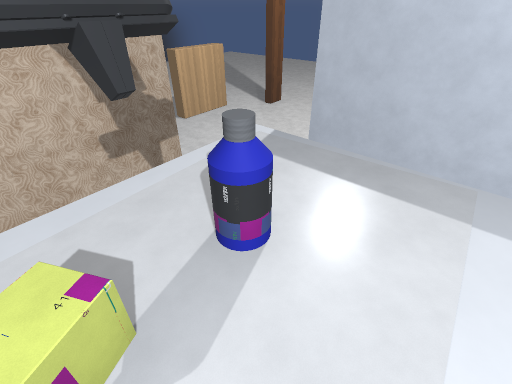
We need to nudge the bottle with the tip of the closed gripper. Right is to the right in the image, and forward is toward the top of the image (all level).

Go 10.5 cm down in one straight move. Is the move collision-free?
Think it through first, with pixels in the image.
Path of the gripper's tip: (123, 96) to (154, 210)
Height above the table: 15.1 cm to 4.6 cm
Nothing is in the way.
Answer: Yes.
